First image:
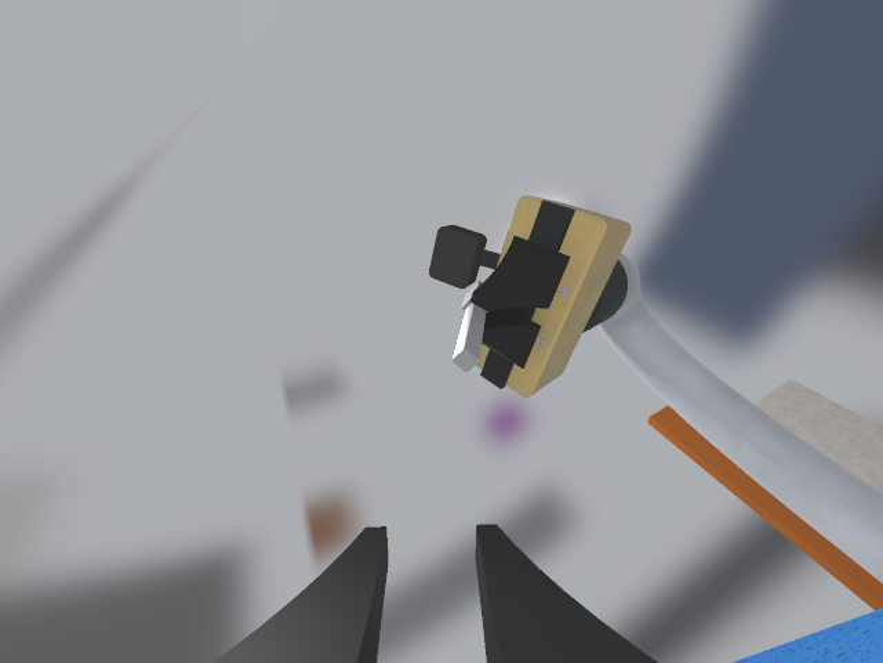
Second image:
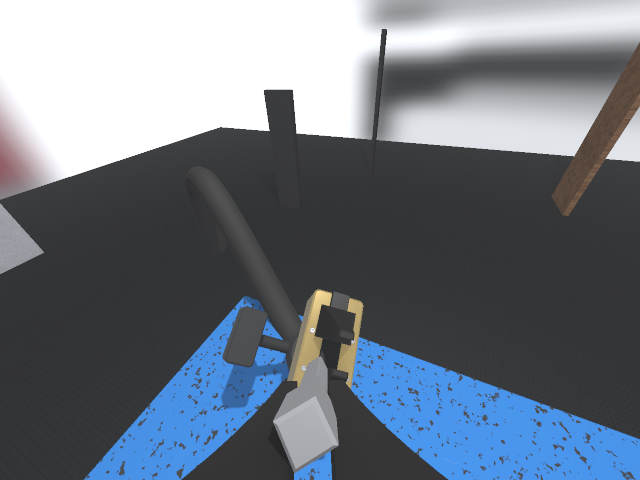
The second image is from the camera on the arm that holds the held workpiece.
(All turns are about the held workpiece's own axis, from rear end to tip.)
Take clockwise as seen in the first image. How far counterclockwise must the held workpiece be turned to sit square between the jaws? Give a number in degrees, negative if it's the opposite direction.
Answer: 27
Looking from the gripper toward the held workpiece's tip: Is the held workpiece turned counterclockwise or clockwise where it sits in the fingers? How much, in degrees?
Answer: counterclockwise, 27°
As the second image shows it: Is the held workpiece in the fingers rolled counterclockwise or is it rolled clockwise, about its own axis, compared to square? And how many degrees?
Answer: counterclockwise, 27°
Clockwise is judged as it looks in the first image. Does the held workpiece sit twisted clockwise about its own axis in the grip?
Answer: yes
